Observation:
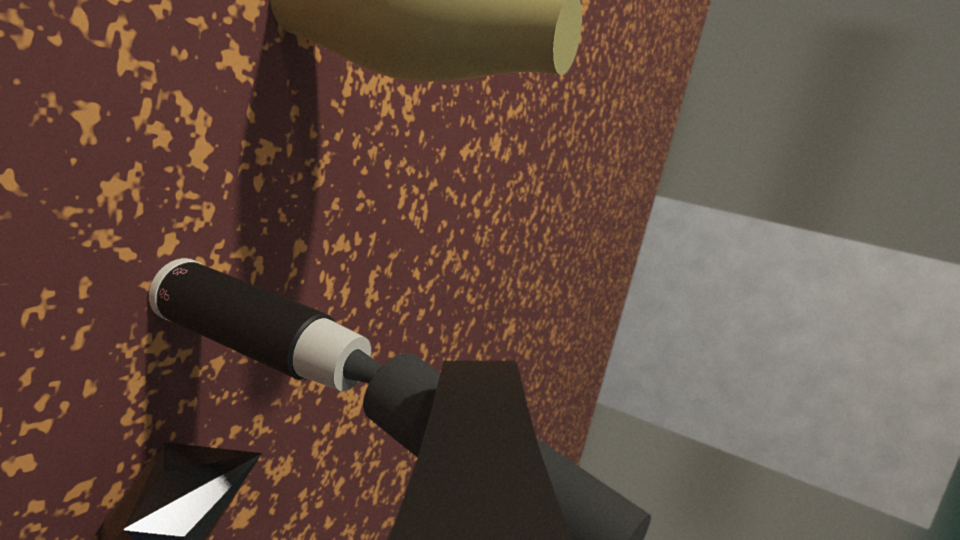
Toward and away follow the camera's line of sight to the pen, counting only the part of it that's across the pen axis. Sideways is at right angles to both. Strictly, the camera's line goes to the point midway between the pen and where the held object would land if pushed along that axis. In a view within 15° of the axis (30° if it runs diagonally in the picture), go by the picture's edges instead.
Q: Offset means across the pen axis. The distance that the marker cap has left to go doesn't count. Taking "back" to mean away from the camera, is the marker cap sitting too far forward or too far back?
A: too far back
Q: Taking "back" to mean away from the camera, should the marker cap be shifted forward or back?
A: forward
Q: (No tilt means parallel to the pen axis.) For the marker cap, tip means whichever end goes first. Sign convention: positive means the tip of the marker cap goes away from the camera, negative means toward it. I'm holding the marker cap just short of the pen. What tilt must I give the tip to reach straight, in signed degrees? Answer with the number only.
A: -8
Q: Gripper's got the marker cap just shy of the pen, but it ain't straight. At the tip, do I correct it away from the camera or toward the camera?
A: Toward
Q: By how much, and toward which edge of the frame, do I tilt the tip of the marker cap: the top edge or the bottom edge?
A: 11° toward the bottom edge
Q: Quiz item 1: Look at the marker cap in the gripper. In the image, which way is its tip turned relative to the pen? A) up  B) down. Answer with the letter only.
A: A
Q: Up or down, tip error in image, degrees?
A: Up 11°
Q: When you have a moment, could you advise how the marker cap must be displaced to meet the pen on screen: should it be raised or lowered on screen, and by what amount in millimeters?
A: Raised, 1 mm
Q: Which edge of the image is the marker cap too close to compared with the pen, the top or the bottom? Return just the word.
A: bottom
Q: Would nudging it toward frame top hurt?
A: No
